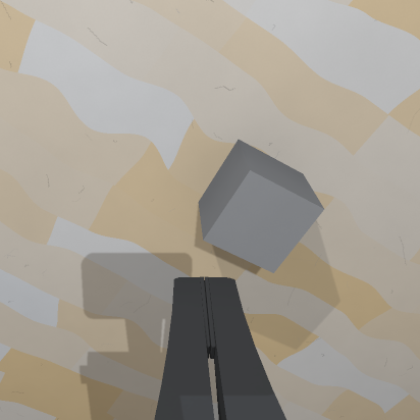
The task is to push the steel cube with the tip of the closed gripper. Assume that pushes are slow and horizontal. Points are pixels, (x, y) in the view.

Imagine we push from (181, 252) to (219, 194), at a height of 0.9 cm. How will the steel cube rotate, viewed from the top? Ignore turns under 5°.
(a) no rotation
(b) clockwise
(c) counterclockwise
b
